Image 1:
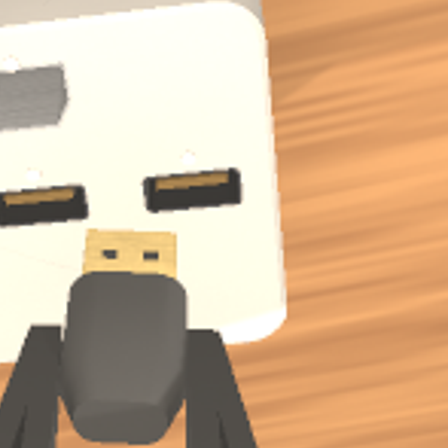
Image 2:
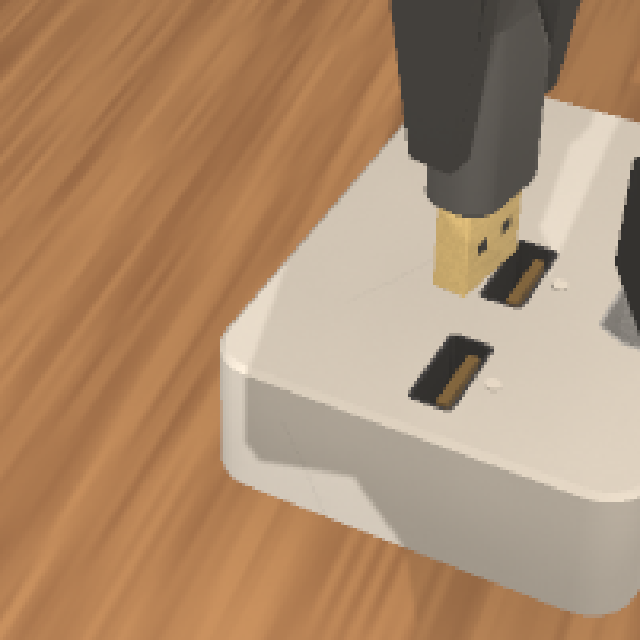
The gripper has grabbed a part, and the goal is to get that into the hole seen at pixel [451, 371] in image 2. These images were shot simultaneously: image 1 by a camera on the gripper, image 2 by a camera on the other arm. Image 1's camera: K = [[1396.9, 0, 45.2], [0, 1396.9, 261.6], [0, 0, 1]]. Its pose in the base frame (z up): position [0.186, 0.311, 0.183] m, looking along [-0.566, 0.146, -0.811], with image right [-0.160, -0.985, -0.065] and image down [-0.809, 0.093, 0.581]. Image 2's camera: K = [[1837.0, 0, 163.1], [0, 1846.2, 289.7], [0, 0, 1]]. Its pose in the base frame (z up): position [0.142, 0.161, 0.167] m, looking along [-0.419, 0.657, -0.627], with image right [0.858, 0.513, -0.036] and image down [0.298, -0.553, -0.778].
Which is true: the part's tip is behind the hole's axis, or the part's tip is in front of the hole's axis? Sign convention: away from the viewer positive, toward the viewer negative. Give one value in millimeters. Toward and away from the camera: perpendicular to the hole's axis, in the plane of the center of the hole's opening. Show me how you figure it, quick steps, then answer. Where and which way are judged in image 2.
Image 2: tip at (475, 268), hole at (451, 371)
Image 1: tip at (131, 243), hole at (192, 190)
Let g be the gap along the axis, d the offset away from image 2's camera, and s the offset to the right in image 2
s ≈ 1.8 mm
In image 2 it looks 12.6 mm out along the axis: 0.75 g + 0.66 d = 12.6
In image 1 it looks -8.4 mm across the axis (right is positive): -0.91 d - 0.41 s = -8.4
Solving: g = 9.4 mm, d = 8.4 mm
So: 8.4

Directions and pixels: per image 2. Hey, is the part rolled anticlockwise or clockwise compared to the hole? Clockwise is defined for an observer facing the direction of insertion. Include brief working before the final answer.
Across its tip, its midline runs from (459, 261) to (491, 274)
Matched to the hole, that would run from (457, 262) to (492, 273)
So it's rolled about 9° clockwise
So: clockwise

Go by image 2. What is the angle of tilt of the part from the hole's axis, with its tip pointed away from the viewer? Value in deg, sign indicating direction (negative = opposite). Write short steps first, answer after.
If it were straight, the part would be seen about 52° from end-on
It's seen about 54° from end-on
Its back end leans 54 - 52 = 2° away from the viewer, so its tip points toward the viewer
So: -2
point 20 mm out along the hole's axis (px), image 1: (195, 276)
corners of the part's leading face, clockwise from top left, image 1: (86, 227), (177, 231), (175, 258), (86, 254)
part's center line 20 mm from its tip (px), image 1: (125, 339)
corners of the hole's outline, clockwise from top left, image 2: (453, 335), (491, 348), (449, 410), (409, 396)
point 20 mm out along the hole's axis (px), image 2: (462, 238)
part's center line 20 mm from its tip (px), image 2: (486, 126)
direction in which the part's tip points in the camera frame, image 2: [0.04, 0.80, 0.60]
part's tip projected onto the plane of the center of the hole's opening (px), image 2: (469, 328)
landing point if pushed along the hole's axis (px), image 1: (132, 204)
